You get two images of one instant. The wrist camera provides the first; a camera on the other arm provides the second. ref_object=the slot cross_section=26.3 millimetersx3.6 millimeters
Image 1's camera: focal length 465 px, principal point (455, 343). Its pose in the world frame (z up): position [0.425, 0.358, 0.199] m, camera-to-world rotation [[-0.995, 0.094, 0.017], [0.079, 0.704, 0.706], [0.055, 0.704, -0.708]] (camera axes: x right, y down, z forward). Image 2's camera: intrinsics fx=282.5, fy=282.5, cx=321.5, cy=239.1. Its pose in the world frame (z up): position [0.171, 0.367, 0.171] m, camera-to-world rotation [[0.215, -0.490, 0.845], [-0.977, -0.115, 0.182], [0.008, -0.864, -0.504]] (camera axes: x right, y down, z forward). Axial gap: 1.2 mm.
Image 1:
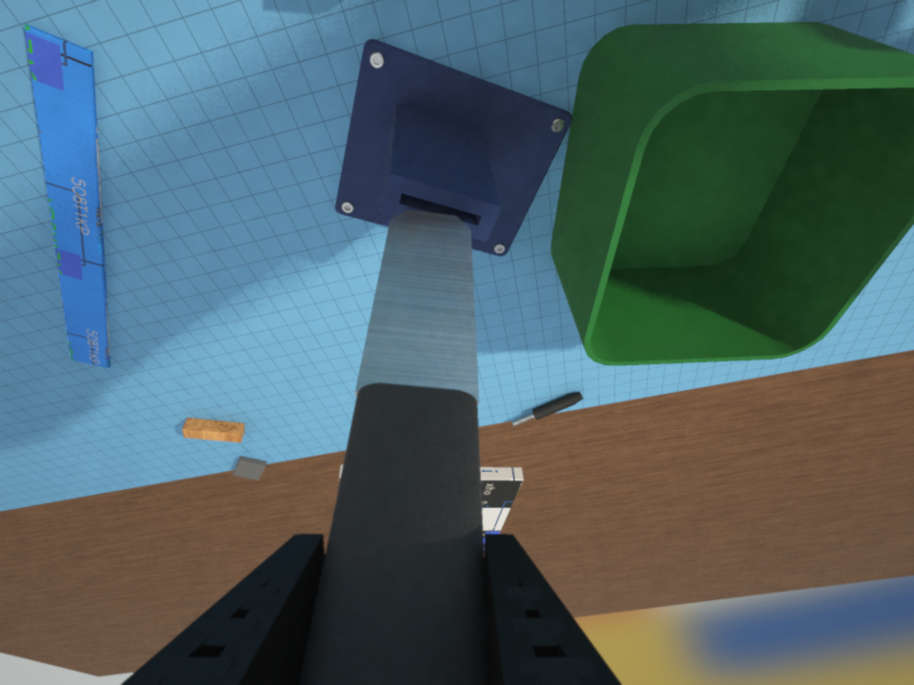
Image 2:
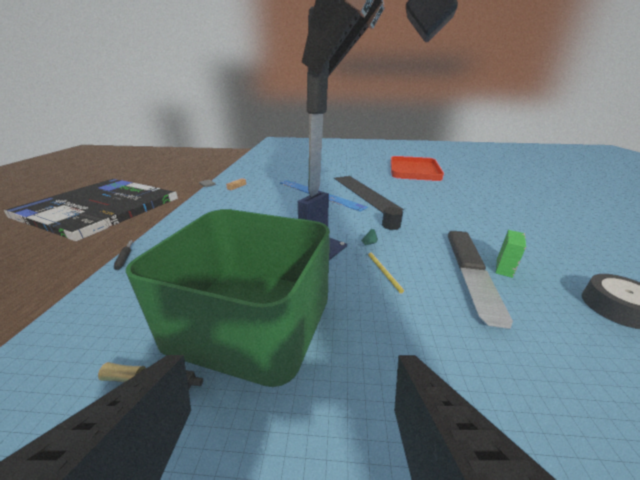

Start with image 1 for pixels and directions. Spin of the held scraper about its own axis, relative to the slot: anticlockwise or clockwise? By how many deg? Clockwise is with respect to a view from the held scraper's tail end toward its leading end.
Anticlockwise, 11.1 deg
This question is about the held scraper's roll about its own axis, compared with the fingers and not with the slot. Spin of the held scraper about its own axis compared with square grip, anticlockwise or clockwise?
Clockwise
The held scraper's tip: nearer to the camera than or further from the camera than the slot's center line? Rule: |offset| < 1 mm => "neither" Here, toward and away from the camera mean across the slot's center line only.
neither
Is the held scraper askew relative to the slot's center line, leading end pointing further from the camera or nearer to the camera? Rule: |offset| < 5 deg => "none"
none
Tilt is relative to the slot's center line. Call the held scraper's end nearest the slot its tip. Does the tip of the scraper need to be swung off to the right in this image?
No.
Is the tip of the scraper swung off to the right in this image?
Yes.
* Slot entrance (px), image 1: (441, 210)
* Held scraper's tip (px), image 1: (431, 213)
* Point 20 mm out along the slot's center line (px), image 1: (443, 245)
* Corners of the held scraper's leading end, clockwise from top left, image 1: (406, 209), (456, 215), (455, 218), (406, 211)
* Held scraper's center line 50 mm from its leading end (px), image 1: (423, 317)
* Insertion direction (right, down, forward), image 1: [-0.05, -0.70, 0.71]
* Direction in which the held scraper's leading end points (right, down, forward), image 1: [0.00, -0.69, 0.72]
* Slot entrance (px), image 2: (313, 197)
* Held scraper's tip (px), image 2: (314, 194)
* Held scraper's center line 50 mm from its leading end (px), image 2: (315, 143)
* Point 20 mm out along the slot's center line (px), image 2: (313, 177)
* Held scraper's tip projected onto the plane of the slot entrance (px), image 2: (314, 196)
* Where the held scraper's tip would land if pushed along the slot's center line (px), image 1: (431, 211)
